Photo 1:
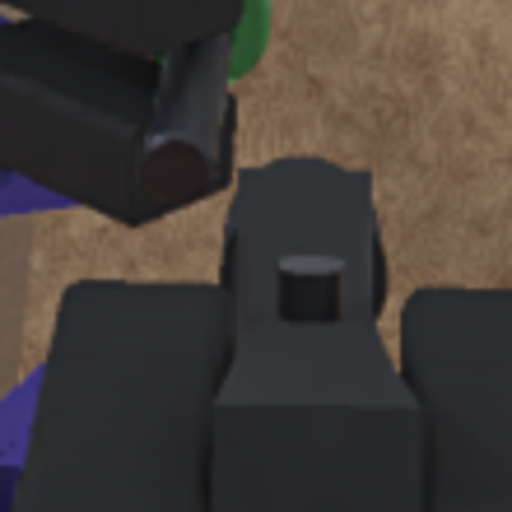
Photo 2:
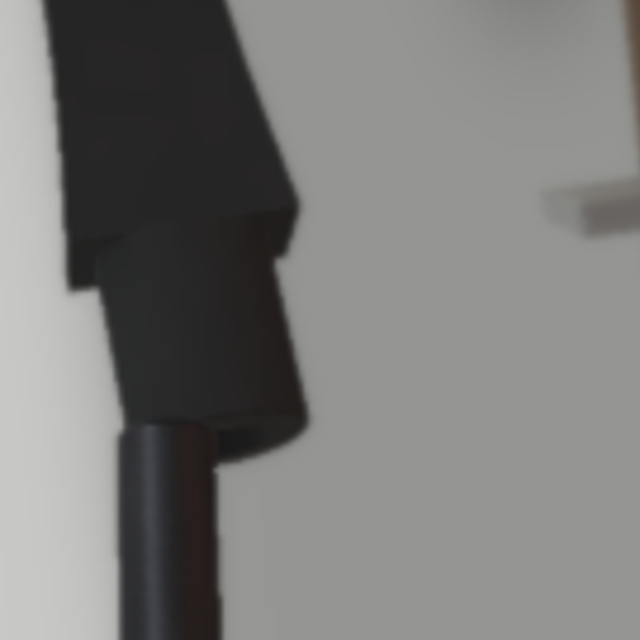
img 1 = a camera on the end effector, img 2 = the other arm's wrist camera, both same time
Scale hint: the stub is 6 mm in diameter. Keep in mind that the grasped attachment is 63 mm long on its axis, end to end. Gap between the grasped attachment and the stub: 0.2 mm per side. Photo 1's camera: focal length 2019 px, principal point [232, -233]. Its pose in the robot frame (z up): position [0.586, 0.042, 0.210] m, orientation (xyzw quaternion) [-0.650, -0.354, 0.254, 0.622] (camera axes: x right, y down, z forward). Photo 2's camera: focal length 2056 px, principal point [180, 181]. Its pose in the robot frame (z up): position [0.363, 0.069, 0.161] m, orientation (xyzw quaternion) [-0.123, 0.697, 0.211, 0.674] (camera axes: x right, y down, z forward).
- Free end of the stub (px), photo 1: [176, 170]
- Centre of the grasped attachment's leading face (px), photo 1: [301, 231]
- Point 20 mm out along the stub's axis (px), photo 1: [155, 280]
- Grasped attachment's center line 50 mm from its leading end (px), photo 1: [311, 470]
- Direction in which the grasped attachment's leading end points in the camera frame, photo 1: [0.02, -0.02, 1.00]
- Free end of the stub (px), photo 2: [165, 429]
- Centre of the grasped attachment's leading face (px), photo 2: [221, 444]
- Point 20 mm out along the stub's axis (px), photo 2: [156, 121]
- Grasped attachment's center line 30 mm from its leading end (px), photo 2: [136, 33]
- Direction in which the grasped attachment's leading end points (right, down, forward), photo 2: [0.19, 0.91, -0.38]
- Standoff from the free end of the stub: 2 mm
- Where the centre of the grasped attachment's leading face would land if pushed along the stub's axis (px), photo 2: [222, 468]
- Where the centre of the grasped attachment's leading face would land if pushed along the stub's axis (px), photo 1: [301, 223]

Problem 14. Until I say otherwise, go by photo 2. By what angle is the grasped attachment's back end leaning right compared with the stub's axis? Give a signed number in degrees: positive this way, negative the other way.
-9.2

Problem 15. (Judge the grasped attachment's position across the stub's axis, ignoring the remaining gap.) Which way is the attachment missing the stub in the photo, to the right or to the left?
It's missing it to the right.

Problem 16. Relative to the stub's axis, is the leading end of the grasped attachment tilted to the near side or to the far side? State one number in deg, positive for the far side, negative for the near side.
-0.5

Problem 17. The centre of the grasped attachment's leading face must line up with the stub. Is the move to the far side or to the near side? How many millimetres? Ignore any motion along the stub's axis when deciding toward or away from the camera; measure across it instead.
Near side, 10 mm

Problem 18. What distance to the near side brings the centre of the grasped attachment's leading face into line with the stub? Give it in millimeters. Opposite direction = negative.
10
